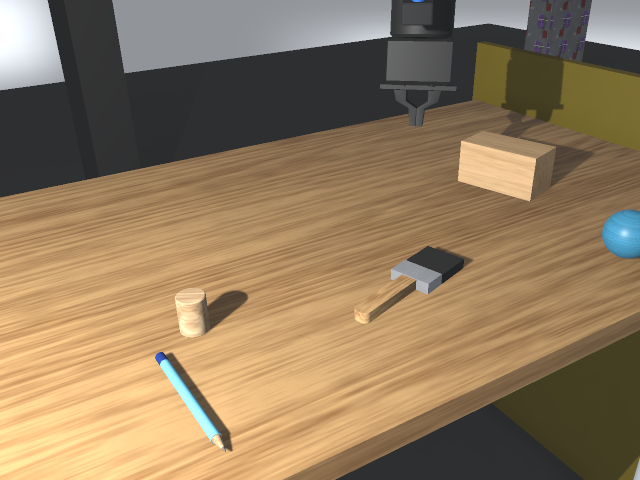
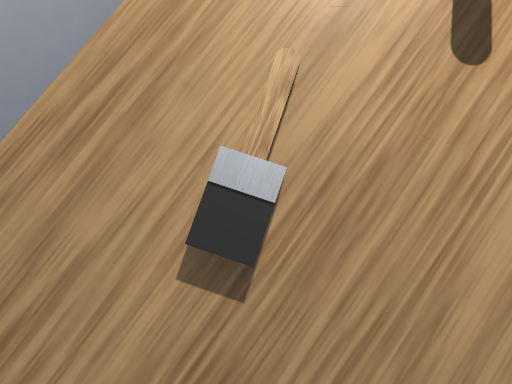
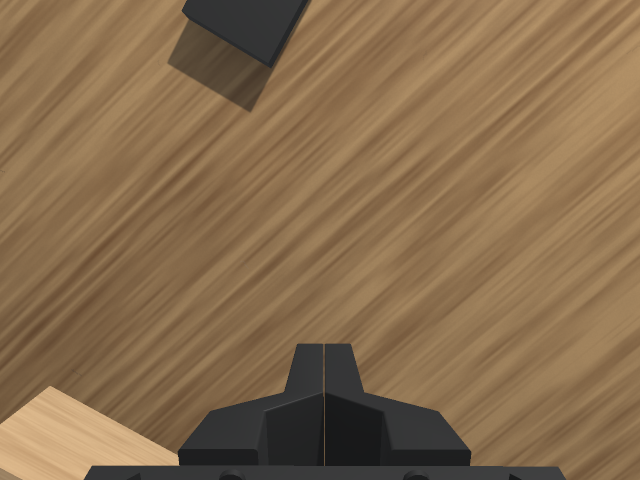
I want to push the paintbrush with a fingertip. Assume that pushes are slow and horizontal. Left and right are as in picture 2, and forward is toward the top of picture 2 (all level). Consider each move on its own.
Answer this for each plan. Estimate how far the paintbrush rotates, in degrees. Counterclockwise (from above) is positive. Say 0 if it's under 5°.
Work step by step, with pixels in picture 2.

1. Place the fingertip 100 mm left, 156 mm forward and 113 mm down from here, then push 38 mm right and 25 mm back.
Center of mass: [250, 168]
Path: [180, 191] to [234, 227]
Looking along the push, its line passes 40 mm right of the center of mass.
Pushing on the right turns it counterclockwise.
Answer: 26

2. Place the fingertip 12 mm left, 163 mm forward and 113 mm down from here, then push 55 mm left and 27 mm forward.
Center of mass: [250, 168]
Path: [306, 182] to [228, 144]
Looking along the push, its line passes 9 mm right of the center of mass.
Pushing on the right turns it counterclockwise.
Answer: 31
